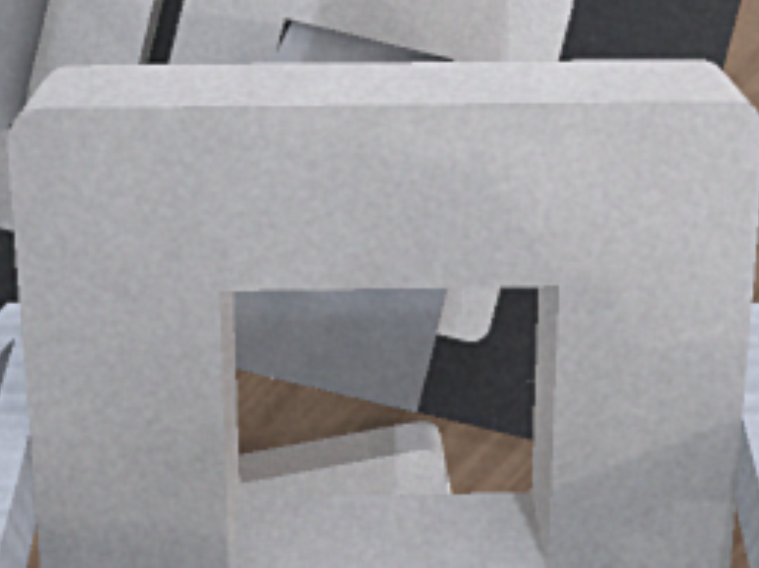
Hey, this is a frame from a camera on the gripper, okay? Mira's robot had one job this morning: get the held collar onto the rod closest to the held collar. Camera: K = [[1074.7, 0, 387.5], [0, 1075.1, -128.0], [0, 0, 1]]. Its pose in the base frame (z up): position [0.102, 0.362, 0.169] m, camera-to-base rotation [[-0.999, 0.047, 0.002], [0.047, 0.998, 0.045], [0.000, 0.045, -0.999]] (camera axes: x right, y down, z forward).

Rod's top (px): [329, 270]
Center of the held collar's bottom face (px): [386, 366]
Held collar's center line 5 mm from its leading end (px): [388, 407]
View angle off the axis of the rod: 23 degrees
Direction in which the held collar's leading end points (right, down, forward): [-0.03, -0.21, 0.98]
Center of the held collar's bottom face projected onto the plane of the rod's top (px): [386, 293]
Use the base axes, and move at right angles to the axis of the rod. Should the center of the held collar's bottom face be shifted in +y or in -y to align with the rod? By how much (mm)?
-y, 2.6 mm
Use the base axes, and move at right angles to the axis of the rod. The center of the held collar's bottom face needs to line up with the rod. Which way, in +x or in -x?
+x
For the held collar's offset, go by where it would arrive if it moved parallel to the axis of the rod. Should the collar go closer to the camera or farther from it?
Closer
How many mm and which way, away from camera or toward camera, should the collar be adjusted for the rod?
1.9 mm toward the camera.
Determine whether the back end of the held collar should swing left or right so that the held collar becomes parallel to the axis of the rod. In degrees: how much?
Left, 2 degrees
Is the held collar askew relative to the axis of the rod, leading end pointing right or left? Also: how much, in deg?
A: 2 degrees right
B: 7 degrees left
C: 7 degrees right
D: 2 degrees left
D
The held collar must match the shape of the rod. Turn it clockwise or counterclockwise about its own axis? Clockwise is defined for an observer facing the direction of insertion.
Clockwise
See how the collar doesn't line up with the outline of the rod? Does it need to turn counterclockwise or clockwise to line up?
clockwise
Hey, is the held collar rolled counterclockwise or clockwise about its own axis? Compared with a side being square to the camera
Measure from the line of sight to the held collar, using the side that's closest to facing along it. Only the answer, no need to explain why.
Clockwise
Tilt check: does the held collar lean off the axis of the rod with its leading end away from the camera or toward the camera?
Toward
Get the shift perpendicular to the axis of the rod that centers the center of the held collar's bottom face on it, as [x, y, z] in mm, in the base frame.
[5.6, -2.6, 0.0]
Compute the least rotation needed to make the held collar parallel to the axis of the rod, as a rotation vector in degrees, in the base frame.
[10, 1, 0]
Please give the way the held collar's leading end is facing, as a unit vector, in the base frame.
[0.02, -0.17, -0.99]
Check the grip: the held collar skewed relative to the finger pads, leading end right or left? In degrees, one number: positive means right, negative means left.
-2
